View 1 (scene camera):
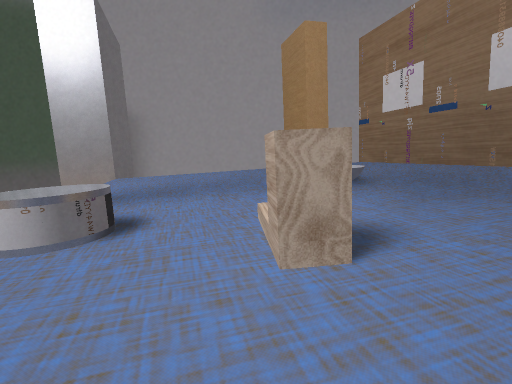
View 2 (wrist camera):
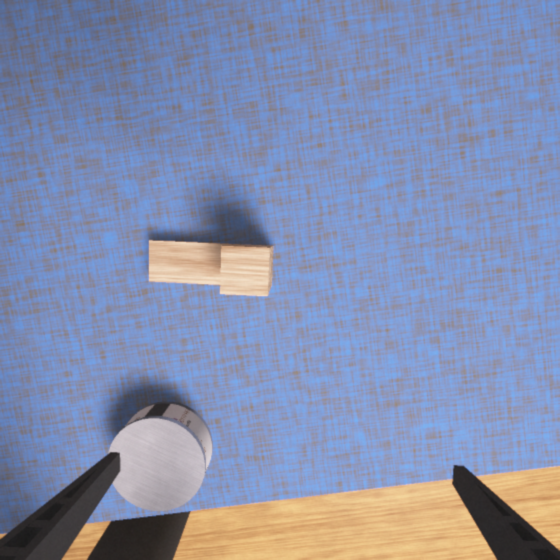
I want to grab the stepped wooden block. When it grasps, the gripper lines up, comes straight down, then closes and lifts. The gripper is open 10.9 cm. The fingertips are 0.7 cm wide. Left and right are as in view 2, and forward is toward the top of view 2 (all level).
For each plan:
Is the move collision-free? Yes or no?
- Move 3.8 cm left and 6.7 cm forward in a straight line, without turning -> Yes
